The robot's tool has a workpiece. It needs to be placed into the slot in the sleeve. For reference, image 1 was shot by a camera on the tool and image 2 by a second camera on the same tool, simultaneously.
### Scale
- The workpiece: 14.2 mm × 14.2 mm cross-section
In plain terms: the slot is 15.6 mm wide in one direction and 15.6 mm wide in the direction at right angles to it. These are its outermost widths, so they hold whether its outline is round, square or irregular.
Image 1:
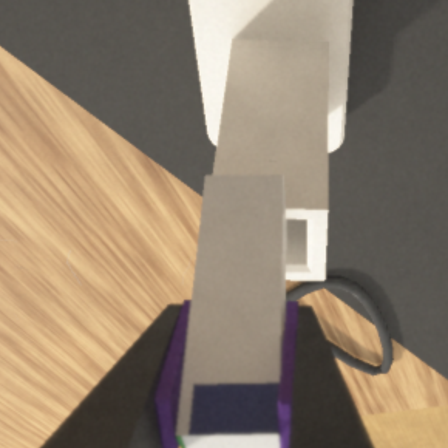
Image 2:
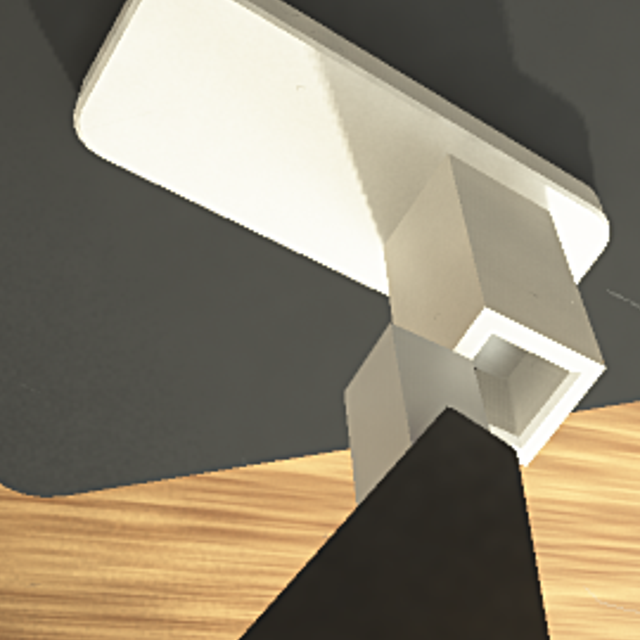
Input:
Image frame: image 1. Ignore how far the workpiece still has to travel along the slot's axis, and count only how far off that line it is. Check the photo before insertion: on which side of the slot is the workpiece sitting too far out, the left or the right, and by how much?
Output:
The left, 5.2 mm
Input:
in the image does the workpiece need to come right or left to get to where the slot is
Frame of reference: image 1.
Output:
right
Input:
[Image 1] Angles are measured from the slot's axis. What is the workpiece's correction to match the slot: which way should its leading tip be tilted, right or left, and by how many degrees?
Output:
Right, 2 degrees
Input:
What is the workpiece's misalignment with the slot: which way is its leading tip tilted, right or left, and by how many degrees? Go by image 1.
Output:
Left, 2 degrees
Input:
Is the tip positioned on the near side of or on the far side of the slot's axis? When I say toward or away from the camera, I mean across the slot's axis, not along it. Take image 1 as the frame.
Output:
Near side
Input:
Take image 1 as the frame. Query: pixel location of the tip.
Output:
[247, 201]
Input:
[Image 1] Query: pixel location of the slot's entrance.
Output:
[270, 246]
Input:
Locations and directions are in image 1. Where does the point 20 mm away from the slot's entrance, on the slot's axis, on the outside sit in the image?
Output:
[264, 326]
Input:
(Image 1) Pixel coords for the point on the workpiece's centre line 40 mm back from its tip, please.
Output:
[236, 391]
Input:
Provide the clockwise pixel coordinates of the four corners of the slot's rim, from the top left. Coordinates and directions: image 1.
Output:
[230, 221], [307, 223], [306, 269], [235, 267]
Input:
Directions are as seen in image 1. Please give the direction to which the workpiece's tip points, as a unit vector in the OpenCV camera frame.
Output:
[-0.03, -0.80, 0.59]
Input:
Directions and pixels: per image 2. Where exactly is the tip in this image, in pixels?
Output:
[408, 375]
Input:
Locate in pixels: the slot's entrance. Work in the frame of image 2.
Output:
[506, 390]
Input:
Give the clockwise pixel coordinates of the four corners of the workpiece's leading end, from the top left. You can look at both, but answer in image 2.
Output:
[390, 322], [471, 359], [425, 424], [344, 392]
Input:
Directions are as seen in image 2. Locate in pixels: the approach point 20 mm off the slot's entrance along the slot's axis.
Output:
[525, 466]
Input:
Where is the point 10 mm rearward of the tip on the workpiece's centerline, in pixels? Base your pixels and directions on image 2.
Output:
[415, 411]
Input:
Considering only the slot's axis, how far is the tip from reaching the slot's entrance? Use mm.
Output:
2.4 mm
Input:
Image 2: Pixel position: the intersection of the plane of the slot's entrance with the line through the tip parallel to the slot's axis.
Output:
[407, 366]
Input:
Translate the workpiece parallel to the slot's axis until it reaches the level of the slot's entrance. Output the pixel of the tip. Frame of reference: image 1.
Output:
[248, 192]
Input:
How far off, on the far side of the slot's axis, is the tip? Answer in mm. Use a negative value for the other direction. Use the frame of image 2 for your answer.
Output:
-8.1
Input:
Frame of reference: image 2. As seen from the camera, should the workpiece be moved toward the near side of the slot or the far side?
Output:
far
